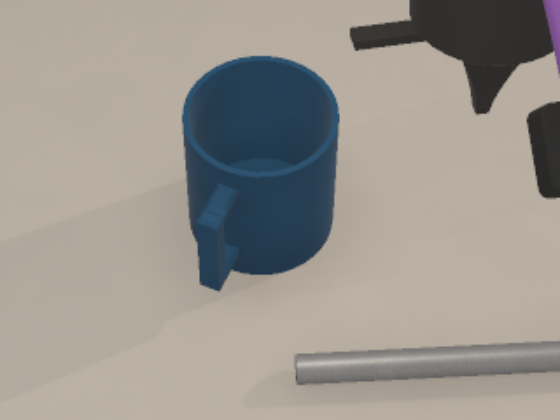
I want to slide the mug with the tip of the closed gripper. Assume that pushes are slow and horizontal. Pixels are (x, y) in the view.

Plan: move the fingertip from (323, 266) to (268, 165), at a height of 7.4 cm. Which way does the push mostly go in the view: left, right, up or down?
up

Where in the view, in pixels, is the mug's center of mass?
(256, 181)

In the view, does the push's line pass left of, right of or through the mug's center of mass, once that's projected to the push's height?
Through it

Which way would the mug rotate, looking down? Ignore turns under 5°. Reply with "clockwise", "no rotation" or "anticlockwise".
no rotation
